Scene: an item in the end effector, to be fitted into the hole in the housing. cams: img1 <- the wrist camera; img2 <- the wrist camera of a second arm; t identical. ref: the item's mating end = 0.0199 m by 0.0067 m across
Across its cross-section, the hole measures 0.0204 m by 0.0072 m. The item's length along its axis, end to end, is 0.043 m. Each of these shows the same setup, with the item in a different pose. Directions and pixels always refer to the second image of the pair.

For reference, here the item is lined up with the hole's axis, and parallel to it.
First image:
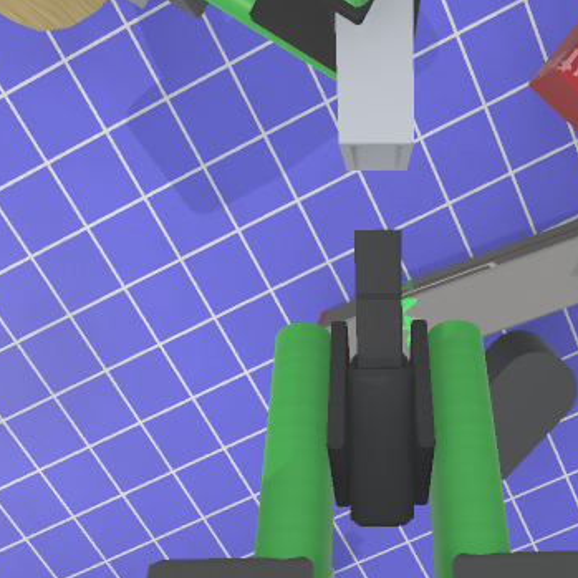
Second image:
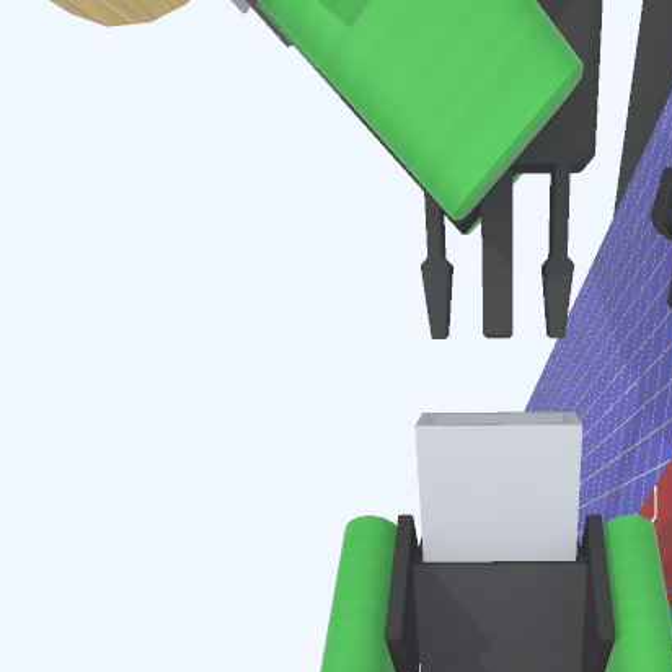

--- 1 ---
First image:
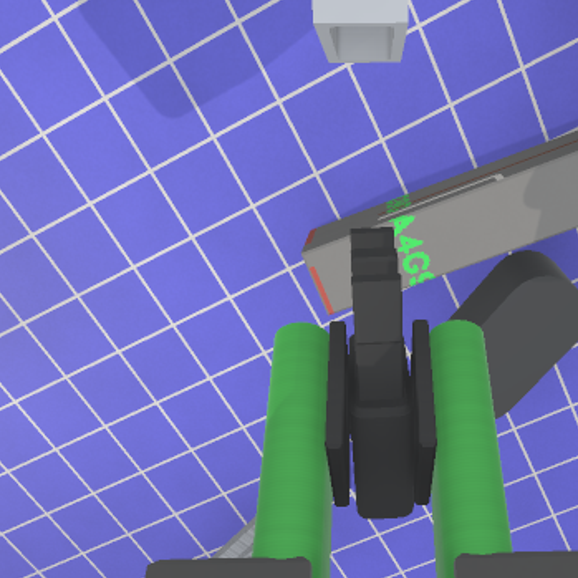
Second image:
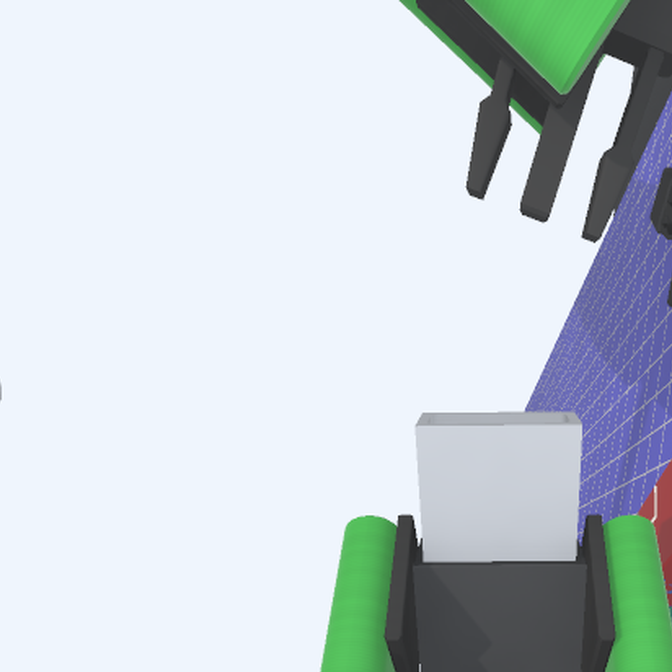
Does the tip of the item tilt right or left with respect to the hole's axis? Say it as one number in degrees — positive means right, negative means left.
-18.8
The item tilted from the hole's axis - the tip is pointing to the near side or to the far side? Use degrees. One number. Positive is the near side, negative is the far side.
1.4
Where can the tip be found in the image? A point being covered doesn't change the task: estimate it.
(533, 216)
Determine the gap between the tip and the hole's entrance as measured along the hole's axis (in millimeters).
25.6
